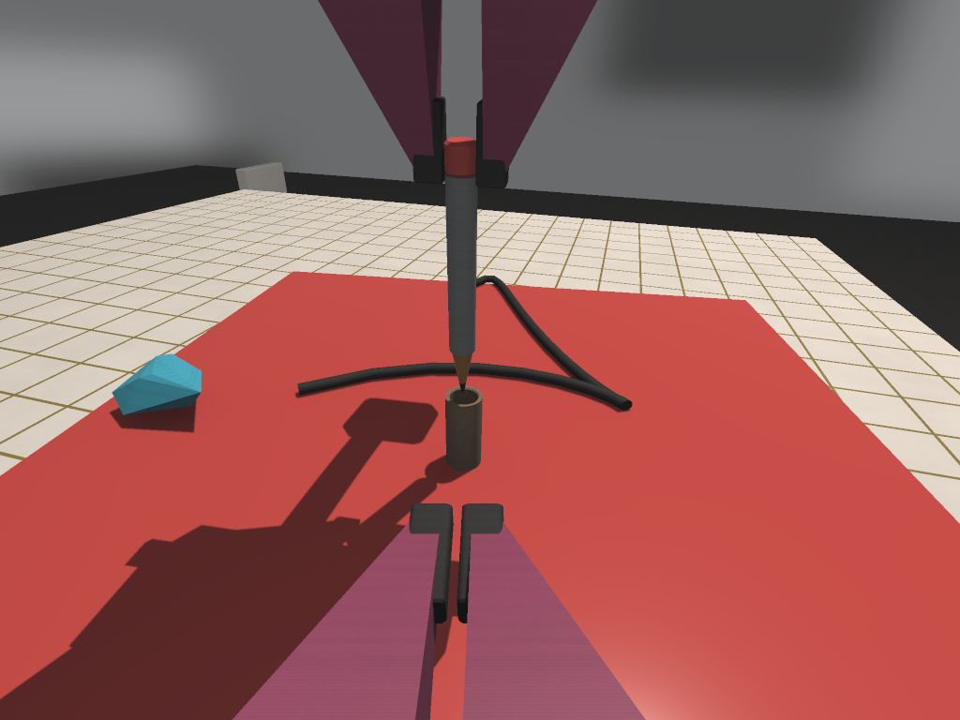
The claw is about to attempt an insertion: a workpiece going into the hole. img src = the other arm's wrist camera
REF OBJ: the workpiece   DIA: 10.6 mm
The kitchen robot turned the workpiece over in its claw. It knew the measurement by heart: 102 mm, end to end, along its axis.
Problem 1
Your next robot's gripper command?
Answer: Tilt the workpiece's top 7° farther from the camera, pivoting on its lower end. Shift the workpiece 1.1 mm farther from the camera. Then guide it straight in.
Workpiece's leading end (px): [462, 391]
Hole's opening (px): [463, 395]
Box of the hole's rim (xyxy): [449, 388, 478, 403]
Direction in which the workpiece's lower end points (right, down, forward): [-0.03, 0.80, 0.59]
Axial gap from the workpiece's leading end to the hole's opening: 2.8 mm
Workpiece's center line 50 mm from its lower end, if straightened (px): [462, 282]
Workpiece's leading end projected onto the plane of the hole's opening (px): [462, 397]
